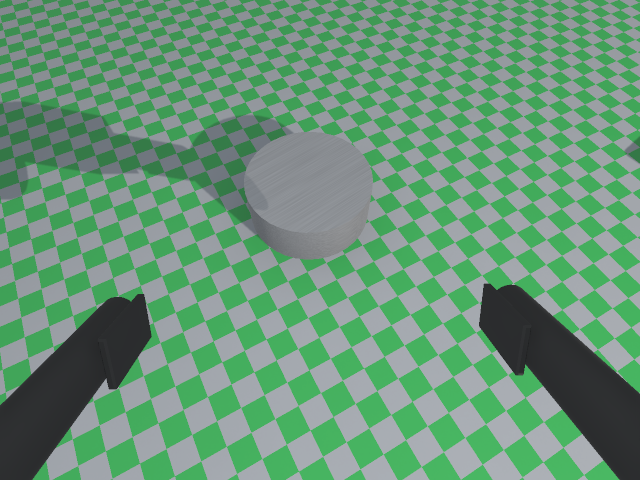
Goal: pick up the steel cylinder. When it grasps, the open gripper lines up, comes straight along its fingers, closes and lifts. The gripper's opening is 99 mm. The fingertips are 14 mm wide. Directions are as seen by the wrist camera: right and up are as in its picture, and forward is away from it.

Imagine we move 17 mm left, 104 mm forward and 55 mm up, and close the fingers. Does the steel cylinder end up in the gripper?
Yes
